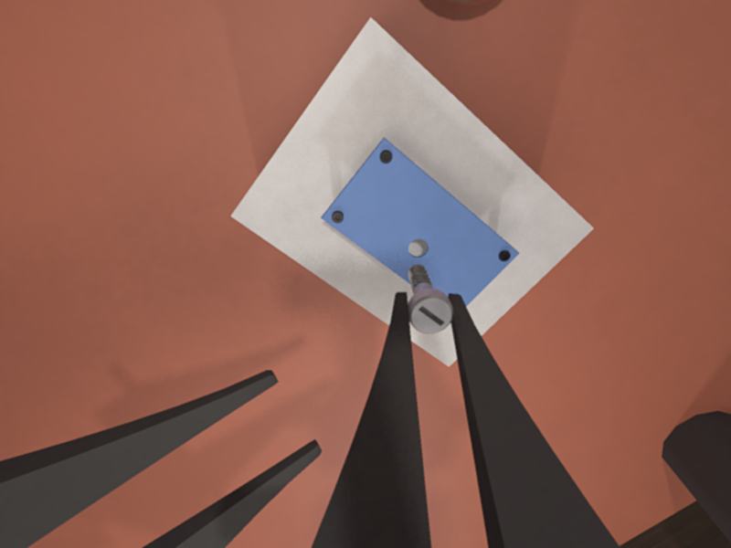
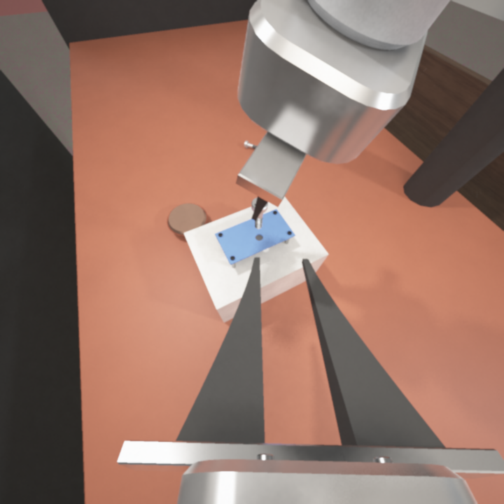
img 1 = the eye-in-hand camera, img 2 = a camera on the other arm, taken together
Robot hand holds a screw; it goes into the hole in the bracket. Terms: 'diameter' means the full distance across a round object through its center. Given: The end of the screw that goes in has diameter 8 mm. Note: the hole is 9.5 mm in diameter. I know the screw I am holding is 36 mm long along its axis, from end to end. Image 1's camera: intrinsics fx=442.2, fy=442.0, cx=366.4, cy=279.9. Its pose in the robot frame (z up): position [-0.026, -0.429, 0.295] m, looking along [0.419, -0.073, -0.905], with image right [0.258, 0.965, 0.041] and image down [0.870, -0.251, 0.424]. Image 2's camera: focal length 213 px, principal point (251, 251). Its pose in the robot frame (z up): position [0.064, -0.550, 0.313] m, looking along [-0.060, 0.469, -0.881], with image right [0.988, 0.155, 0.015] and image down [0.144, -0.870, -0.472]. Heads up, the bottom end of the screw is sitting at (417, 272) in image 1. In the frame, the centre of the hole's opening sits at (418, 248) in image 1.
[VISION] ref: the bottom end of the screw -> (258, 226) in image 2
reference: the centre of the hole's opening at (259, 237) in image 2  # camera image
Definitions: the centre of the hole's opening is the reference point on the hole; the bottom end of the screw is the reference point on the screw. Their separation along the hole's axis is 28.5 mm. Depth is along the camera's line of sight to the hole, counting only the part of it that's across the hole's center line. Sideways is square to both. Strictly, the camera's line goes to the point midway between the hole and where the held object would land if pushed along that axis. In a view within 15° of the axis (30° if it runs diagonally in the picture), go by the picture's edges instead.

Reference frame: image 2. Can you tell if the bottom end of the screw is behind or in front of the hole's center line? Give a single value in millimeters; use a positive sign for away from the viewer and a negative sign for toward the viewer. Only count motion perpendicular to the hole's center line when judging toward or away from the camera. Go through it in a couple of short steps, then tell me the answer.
Image 2: tip at (258, 226), hole at (259, 237)
Image 1: tip at (417, 272), hole at (418, 248)
Let g be the gap along the axis, d the offset away from image 2's camera, and s the offset to the right in image 2
s ≈ -1.8 mm
In image 2 it looks 11.5 mm out along the axis: 0.53 g + 0.85 d + 0.01 s = 11.5
In image 1 it looks -4.3 mm across the axis (right is positive): 1.0 d - 0.07 s = -4.3
Solving: g = 28.8 mm, d = -4.4 mm
So: -4.4
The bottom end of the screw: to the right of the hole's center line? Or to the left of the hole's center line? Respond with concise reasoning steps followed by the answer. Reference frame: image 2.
Tip at (258, 226), hole at (259, 237)
Gap along the axis ≈ 28.5 mm
Pushed straight in, it lands at (257, 240)
Its miss has a component of 1.6 px to the left
Scale that way ≈ 0.85 px/mm
Offset = 1.6 / 0.85 = 1.9 mm
So: Left
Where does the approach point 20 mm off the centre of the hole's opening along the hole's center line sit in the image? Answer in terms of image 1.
(425, 264)
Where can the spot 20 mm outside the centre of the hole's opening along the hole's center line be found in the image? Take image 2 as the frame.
(259, 227)
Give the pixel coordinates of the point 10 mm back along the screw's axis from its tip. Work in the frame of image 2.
(258, 220)
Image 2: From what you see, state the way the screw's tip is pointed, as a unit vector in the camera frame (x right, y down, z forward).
[-0.01, 0.47, 0.89]
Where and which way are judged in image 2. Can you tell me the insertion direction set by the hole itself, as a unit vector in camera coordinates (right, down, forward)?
[-0.02, 0.47, 0.88]
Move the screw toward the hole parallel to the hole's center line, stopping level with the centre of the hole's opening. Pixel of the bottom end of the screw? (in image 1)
(408, 247)
